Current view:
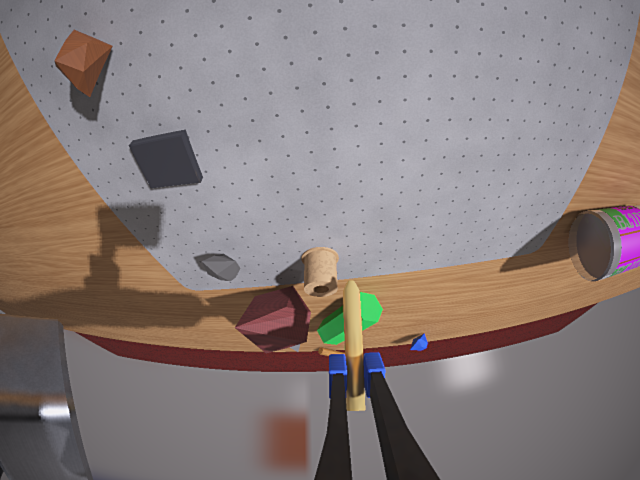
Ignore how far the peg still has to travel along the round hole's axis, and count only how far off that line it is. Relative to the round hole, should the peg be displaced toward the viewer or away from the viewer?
Away from the viewer
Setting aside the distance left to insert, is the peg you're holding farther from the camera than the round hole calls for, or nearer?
Nearer
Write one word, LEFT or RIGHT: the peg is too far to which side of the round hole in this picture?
RIGHT
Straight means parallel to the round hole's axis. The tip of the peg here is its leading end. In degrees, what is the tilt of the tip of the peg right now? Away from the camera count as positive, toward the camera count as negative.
-5°
